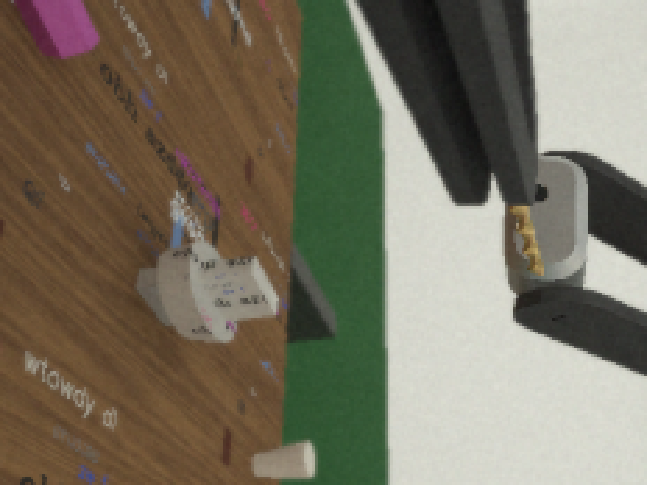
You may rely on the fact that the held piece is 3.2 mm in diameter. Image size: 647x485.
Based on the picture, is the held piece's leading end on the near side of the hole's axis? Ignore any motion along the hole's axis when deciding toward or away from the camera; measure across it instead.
yes

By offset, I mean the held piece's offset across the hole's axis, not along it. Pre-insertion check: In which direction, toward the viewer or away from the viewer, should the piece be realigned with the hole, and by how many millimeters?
Away from the viewer, 18 mm

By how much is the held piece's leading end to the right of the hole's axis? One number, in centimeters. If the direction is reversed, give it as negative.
-0.1
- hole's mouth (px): (537, 192)
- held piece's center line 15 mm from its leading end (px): (526, 236)
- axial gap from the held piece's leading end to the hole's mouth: 0.2 cm
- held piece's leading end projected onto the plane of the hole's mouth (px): (536, 275)

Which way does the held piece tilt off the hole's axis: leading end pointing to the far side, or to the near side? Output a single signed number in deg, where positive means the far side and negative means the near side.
0

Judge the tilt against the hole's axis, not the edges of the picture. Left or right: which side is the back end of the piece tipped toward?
Left
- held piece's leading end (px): (536, 270)
